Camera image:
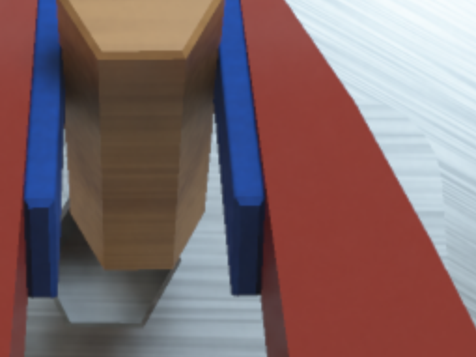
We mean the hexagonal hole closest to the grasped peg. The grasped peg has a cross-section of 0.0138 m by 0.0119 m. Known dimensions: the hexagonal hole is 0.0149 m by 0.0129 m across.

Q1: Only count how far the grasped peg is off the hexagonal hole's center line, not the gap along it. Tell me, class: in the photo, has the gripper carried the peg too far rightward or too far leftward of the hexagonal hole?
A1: It has carried it too far rightward.

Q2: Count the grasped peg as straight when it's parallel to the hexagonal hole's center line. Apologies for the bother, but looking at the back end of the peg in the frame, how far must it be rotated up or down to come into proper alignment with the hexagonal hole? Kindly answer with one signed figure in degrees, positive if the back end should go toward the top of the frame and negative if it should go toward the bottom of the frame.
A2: -10.8°

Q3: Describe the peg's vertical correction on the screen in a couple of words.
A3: Move it down

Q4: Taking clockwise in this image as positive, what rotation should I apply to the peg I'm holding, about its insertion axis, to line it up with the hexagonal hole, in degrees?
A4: +1.9°

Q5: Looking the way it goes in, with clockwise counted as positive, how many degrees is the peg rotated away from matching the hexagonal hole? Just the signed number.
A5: -1.9

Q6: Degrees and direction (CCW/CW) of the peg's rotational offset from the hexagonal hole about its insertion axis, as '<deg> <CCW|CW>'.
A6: 1.9 CCW
